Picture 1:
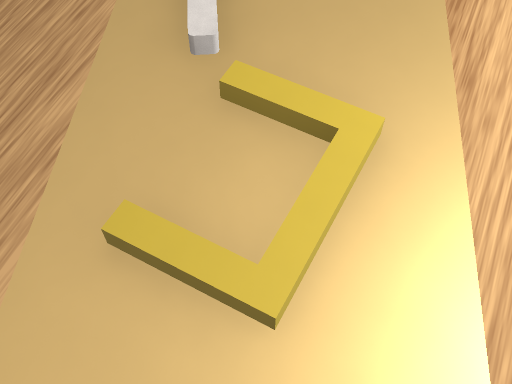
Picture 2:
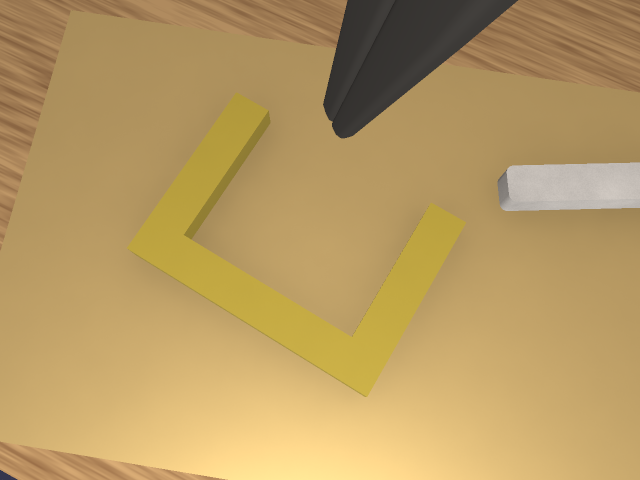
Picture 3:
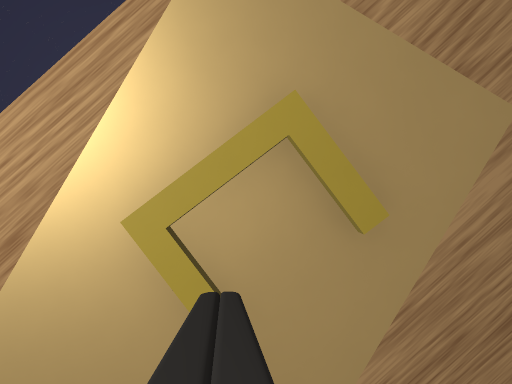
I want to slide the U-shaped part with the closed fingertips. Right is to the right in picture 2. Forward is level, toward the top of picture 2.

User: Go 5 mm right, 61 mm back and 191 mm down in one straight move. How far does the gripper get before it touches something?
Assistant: About 184 mm
